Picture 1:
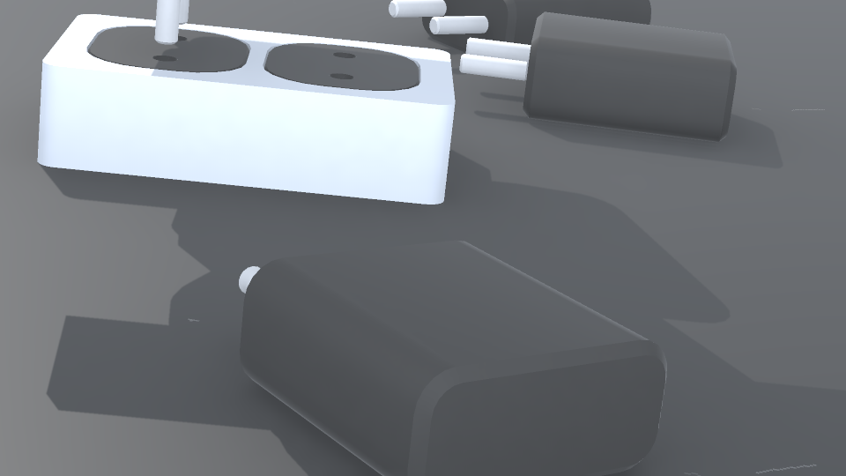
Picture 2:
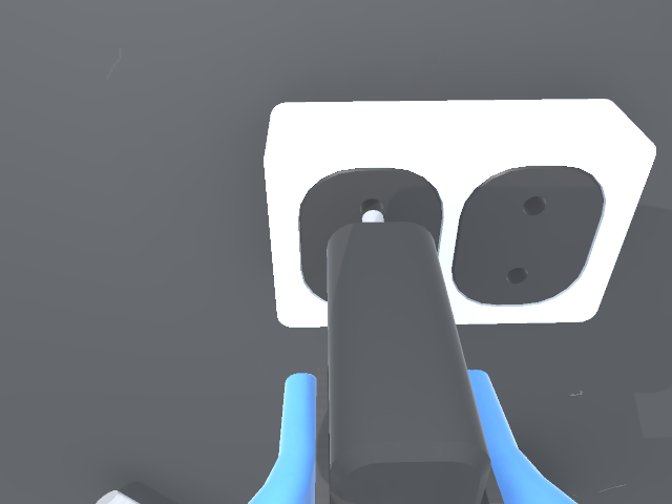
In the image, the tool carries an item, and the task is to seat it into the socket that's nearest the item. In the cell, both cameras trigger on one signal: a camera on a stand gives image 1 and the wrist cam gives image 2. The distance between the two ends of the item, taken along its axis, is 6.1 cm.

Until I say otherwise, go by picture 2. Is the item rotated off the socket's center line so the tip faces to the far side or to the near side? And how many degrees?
0 deg

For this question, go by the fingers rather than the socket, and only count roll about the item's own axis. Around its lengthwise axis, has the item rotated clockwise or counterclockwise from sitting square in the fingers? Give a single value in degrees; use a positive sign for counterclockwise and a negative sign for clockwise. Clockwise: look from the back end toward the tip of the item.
0
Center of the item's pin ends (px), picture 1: (171, 32)
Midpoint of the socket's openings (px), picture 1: (170, 48)
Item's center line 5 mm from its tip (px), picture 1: (173, 7)
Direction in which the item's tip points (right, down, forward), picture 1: [-0.10, 0.95, 0.30]
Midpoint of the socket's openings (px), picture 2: (369, 244)
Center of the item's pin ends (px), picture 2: (370, 254)
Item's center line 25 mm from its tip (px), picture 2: (380, 340)
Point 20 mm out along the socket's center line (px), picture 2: (377, 308)
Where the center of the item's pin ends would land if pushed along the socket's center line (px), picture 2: (369, 245)
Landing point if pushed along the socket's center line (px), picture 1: (170, 48)
